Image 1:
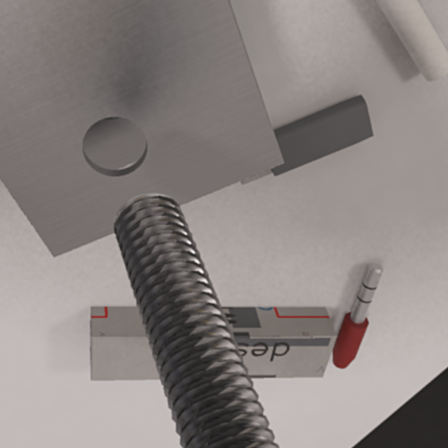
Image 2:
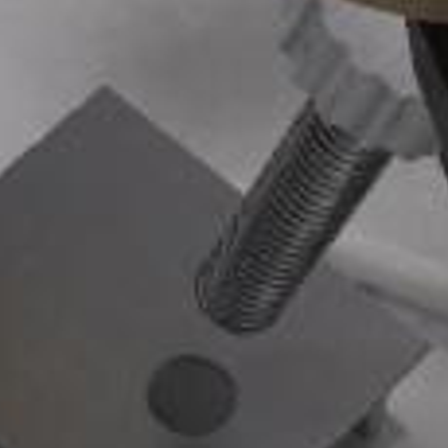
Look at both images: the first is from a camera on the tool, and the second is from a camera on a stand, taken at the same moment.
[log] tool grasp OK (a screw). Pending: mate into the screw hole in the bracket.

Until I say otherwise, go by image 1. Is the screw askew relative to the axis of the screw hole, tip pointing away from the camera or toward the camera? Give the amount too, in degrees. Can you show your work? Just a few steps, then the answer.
If it were straight, the screw would be seen about 34° from end-on
It's seen about 44° from end-on
Its back end leans 44 - 34 = 10° away from the camera, so its tip points toward the camera
Answer: Toward, 10°

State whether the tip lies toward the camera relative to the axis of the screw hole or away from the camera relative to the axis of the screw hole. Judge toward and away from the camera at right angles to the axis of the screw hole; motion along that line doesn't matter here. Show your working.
Image 1: tip at (147, 219), screw hole at (115, 147)
Image 2: tip at (236, 296), screw hole at (191, 395)
Let g be the gap along the axis, d the offset away from image 1's camera, and s the offset to the right in image 1
s ≈ 5.4 mm
In image 1 it looks 15.6 mm out along the axis: 0.47 g + 0.88 d - 0.03 s = 15.6
In image 2 it looks 17.5 mm out along the axis: 0.48 g - 0.7 d + 0.53 s = 17.5
Solving: g = 31.8 mm, d = 0.9 mm
Answer: Away

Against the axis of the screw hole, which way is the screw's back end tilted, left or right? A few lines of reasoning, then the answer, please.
Tip at (147, 219)
50 mm back along its center line: (214, 404)
If it were straight, that would be at (171, 385)
The difference has a component of 42.2 px right
At about 5.76 px/mm, that's 42.2 / 5.76 = 7.3 mm
Its back end leans asin(7.3 / 50) = 8° that way, so its tip points left
Answer: Right

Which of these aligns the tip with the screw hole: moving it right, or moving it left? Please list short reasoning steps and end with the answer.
Tip at (147, 219), screw hole at (115, 147)
Gap along the axis ≈ 31.8 mm
Pushed straight in, it lands at (136, 148)
Its miss has a component of 21.6 px right
Scale that way ≈ 3.98 px/mm
Offset = 21.6 / 3.98 = 5.4 mm
Answer: Left
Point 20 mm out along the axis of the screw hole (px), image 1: (119, 189)
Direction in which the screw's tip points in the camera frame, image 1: [-0.27, -0.76, 0.59]
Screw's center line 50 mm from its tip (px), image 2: (331, 155)
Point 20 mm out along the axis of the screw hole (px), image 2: (200, 339)
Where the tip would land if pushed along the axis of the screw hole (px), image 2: (220, 387)

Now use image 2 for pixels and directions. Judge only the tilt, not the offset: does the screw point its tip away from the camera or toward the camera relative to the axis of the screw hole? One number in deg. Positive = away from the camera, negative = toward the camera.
2
